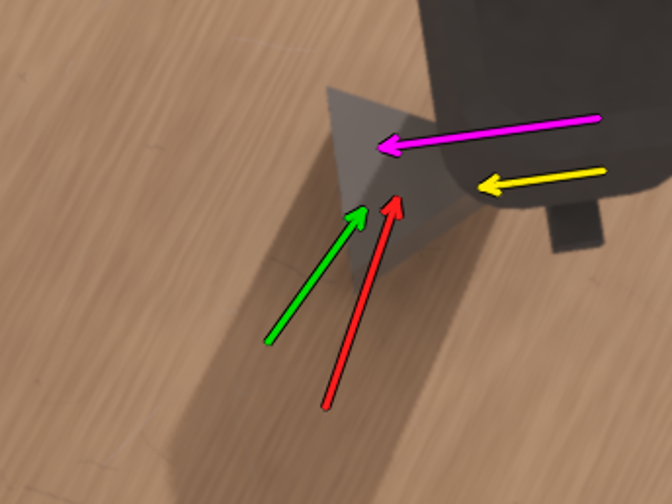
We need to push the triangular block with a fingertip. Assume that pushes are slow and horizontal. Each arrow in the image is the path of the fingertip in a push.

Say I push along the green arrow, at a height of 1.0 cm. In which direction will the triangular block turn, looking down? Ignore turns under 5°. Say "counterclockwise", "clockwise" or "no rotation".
no rotation
